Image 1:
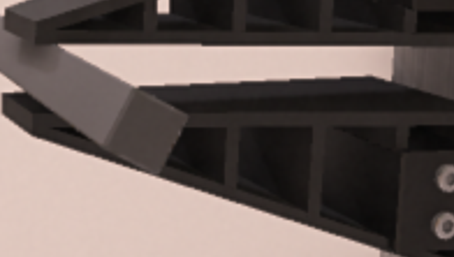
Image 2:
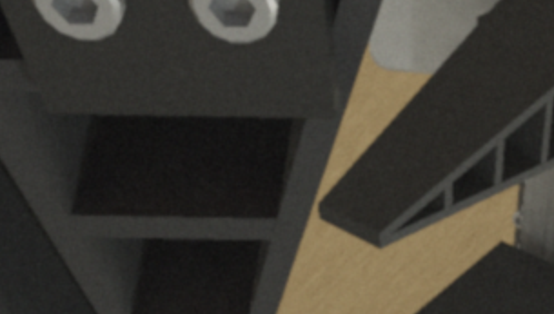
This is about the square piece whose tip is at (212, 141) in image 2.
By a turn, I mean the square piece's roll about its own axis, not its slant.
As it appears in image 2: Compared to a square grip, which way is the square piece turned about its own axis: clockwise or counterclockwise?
Counterclockwise
